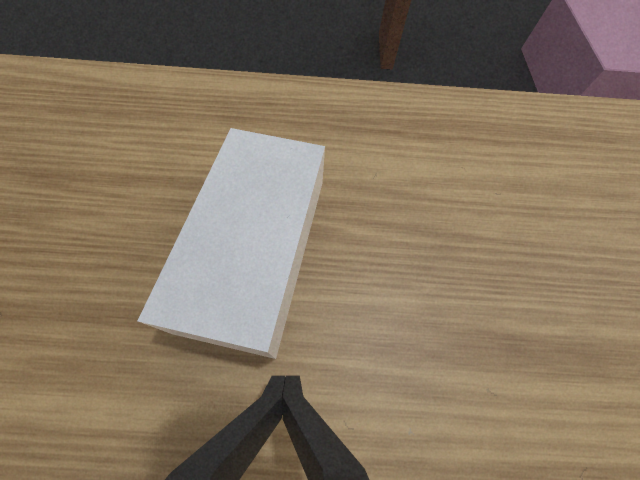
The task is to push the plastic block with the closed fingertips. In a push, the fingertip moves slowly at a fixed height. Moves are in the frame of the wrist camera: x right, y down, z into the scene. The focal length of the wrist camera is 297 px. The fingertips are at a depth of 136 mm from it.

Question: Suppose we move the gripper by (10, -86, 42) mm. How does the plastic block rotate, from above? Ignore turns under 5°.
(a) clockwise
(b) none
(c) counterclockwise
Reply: b
